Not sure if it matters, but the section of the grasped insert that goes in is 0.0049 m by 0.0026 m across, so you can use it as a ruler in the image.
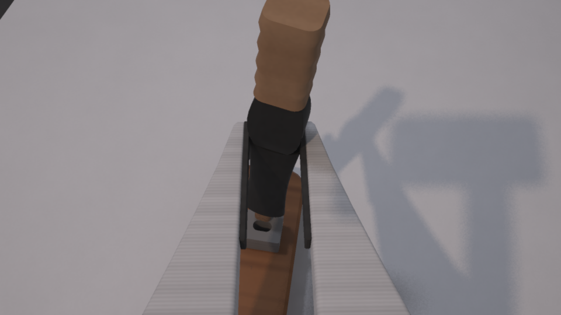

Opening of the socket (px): (262, 226)
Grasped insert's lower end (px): (262, 216)
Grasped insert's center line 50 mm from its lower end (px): (278, 119)
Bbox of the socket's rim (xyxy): [252, 220, 271, 231]
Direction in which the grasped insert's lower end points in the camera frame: [-0.10, 0.51, 0.85]
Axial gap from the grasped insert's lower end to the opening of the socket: 1.2 mm
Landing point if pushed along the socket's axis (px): (262, 218)
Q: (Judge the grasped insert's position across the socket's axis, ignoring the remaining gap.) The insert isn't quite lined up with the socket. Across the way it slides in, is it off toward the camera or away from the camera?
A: away
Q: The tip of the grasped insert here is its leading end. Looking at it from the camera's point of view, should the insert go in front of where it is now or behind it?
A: front
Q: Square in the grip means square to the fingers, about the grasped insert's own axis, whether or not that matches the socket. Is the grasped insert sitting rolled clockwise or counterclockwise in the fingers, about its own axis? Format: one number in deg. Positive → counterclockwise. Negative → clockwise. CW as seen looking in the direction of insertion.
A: -17.8
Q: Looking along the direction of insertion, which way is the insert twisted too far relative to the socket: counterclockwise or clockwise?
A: clockwise
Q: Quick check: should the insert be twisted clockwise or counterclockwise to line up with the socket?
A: counterclockwise
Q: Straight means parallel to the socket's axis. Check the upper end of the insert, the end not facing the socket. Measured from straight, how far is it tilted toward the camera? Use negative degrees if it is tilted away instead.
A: 3.5°
